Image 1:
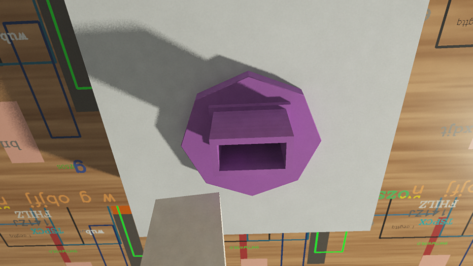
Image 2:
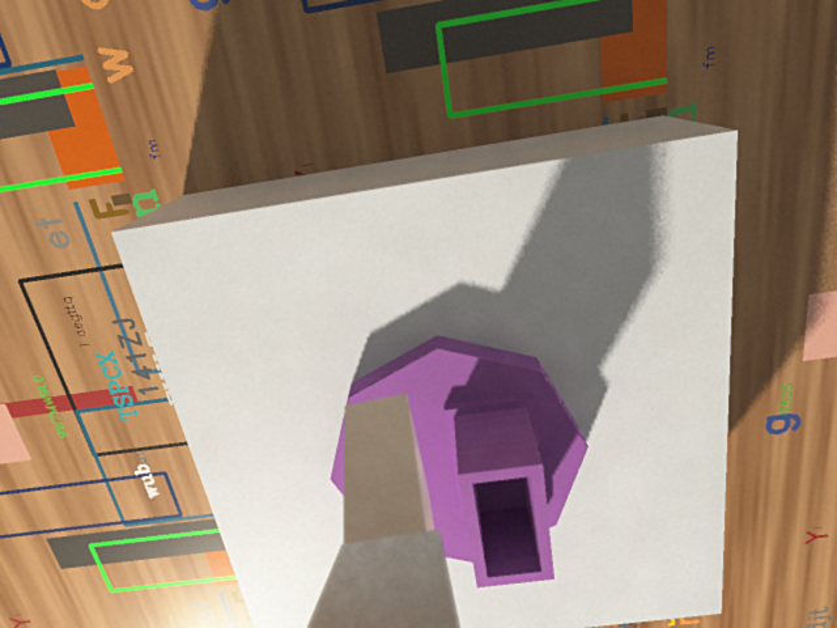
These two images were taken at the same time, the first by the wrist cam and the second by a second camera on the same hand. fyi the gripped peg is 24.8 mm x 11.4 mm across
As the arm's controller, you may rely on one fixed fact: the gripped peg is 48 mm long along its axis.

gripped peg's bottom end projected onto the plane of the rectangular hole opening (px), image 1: (190, 200)

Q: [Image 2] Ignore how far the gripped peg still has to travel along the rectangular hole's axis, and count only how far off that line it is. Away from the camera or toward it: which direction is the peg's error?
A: Toward the camera.

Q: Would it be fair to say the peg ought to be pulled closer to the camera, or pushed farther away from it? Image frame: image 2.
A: pushed
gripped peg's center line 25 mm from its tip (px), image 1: (186, 257)

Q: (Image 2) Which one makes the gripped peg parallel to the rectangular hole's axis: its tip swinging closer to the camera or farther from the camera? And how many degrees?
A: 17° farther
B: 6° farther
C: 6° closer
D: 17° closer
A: B

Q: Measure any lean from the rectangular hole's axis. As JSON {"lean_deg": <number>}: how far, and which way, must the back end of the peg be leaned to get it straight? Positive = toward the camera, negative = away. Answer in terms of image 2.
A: {"lean_deg": 6}
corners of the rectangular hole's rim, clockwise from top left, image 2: (472, 483), (531, 476), (541, 571), (487, 577)
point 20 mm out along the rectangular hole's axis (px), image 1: (254, 194)
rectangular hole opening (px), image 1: (251, 157)

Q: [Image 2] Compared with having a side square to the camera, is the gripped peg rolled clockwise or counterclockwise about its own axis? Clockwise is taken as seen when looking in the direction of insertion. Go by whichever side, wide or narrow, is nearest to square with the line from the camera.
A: counterclockwise
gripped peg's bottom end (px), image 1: (189, 207)
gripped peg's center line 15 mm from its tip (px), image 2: (393, 510)
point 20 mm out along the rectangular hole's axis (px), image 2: (522, 608)
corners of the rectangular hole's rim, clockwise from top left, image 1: (216, 145), (286, 142), (285, 168), (219, 171)
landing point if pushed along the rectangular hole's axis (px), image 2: (390, 439)

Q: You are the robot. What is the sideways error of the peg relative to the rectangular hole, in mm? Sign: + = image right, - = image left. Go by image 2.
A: -22.9 mm

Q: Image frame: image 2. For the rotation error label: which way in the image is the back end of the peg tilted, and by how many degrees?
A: Right, 6°

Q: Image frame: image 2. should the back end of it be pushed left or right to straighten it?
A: left

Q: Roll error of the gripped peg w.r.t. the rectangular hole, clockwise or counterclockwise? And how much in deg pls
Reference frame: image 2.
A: counterclockwise, 1°

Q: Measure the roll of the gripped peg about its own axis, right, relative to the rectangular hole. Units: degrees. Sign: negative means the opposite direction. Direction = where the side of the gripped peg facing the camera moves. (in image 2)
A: -1
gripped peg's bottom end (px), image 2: (388, 451)
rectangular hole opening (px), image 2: (508, 529)
